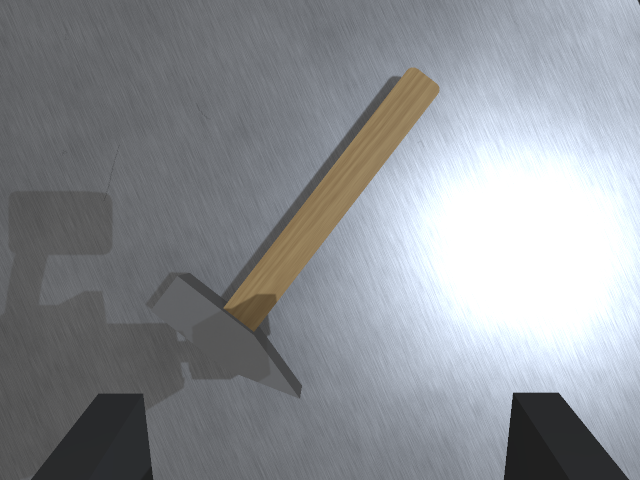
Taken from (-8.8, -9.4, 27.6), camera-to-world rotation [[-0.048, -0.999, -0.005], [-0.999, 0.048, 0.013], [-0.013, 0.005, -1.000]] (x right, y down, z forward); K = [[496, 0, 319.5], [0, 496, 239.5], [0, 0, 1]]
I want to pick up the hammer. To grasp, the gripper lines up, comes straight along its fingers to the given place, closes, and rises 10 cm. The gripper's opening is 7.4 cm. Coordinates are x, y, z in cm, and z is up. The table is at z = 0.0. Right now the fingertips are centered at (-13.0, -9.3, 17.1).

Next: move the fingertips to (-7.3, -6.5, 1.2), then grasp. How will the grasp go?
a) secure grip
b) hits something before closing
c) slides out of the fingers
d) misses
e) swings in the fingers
b

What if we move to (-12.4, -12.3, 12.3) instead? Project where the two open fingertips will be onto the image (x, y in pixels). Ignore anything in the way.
(305, 350) and (546, 349)

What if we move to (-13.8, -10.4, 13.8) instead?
(235, 413) and (502, 413)

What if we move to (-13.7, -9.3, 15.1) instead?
(182, 433) and (476, 433)

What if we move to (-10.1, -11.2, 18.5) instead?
(223, 305) and (629, 303)
